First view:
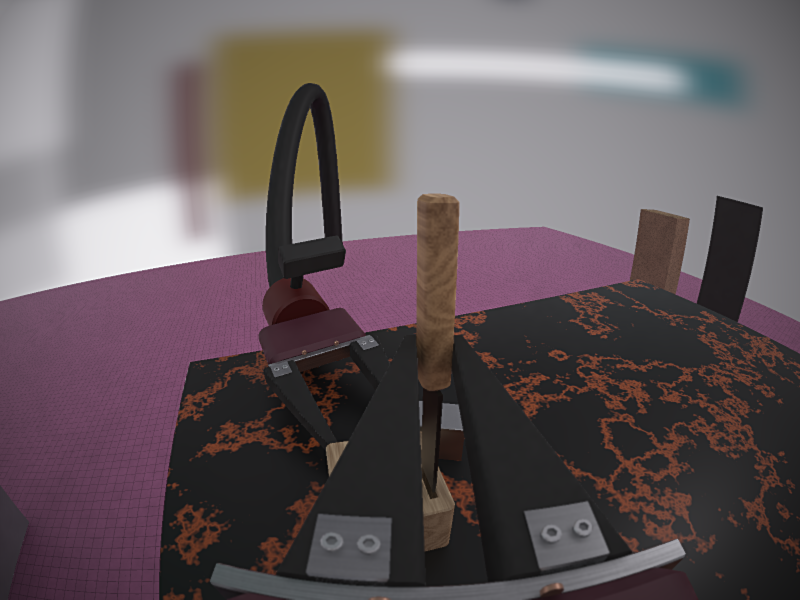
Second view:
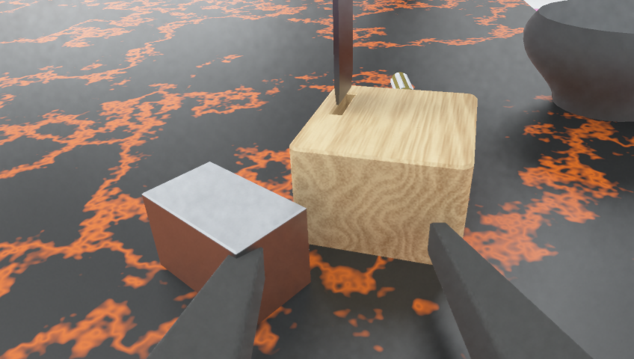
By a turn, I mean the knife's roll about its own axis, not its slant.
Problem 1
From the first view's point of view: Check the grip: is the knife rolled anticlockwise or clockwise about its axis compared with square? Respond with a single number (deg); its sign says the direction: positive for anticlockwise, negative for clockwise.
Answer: 14
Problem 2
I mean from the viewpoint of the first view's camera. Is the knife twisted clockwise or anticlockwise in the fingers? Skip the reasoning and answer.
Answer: Anticlockwise
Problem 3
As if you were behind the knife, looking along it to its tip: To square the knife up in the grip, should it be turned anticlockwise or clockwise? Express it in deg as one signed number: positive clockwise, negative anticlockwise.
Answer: 14
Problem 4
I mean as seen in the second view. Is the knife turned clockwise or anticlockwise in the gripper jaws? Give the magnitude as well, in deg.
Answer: 14° anticlockwise
